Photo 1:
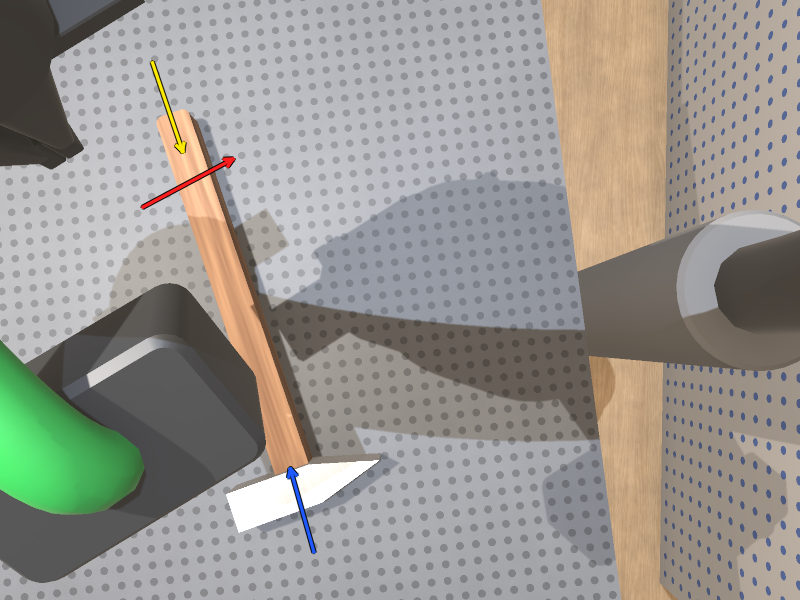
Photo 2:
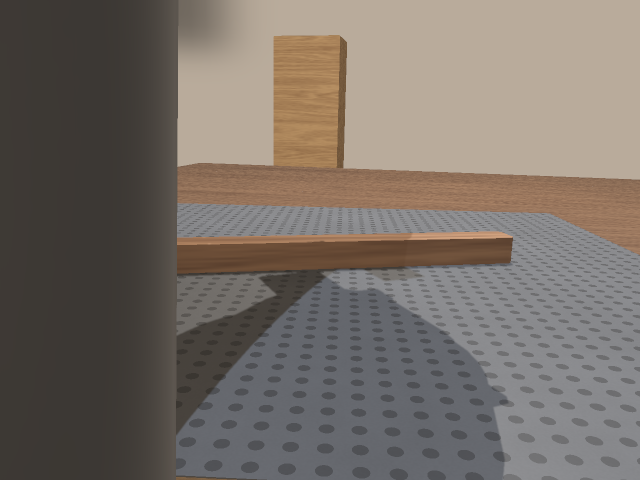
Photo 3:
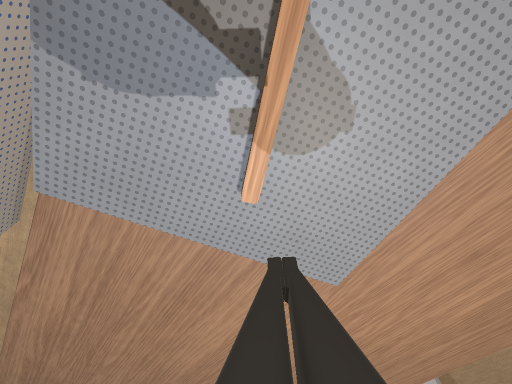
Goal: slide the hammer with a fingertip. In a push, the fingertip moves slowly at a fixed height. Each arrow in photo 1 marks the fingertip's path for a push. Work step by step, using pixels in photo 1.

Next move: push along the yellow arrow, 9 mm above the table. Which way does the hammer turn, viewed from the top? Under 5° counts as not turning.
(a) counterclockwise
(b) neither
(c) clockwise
Center of mass: (285, 458)
Path: (152, 62) to (182, 151)
The line of the push goes through the center of mass.
That leaves almost no lever to turn it.
Answer: b
